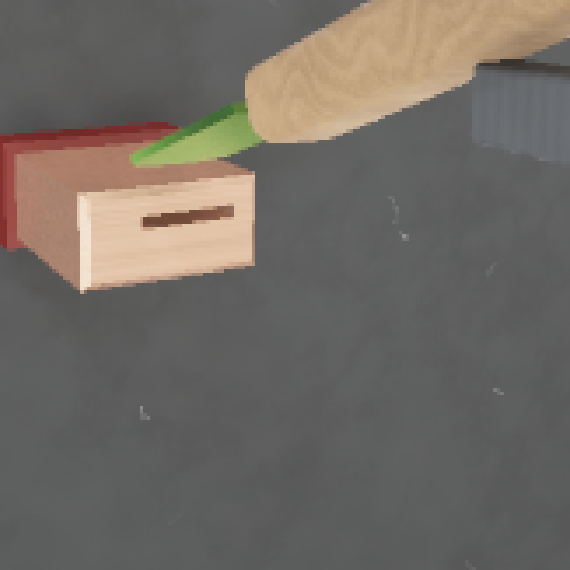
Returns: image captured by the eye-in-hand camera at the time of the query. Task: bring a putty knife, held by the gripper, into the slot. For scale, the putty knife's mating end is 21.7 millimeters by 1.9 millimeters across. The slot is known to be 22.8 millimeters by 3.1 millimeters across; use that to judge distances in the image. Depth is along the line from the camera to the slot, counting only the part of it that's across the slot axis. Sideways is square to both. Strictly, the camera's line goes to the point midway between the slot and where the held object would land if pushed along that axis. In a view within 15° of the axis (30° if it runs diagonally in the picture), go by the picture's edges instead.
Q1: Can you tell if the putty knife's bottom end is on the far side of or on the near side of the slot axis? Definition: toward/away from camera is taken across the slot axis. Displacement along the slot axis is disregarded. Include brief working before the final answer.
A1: Tip at (165, 162), slot at (188, 217)
Gap along the axis ≈ 3.2 mm
Pushed straight in, it lands at (158, 159)
Its miss has a component of 52.8 px to the near side
Scale that way ≈ 3.97 px/mm
Offset = 52.8 / 3.97 = 13.3 mm
=> near side

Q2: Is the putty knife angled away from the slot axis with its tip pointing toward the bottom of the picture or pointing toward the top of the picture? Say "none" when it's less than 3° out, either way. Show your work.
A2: Tip at (165, 162)
50 mm back along its center line: (276, 110)
If it were straight, that would be at (290, 218)
The difference has a component of 90.7 px toward the top of the picture
At about 5.74 px/mm, that's 90.7 / 5.74 = 15.8 mm
Its tail end leans asin(15.8 / 50) = 18° that way, so its tip points toward the bottom of the picture
=> down

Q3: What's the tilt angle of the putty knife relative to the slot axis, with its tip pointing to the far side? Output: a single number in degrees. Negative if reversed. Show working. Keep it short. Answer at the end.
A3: Tip at (165, 162)
50 mm back along its center line: (276, 110)
If it were straight, that would be at (290, 218)
The difference has a component of 47.6 px to the near side
At about 4.76 px/mm, that's 47.6 / 4.76 = 10.0 mm
Its tail end leans asin(10.0 / 50) = 12° that way, so its tip points to the far side
=> 12

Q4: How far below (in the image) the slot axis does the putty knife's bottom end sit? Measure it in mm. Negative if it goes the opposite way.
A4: -8.4

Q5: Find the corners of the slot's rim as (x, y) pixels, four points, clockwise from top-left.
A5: (141, 216), (234, 204), (233, 217), (141, 229)

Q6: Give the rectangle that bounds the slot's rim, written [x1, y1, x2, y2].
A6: [141, 204, 234, 229]

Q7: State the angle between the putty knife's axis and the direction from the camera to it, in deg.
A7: 25°

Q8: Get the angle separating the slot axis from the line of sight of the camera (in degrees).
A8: 31°
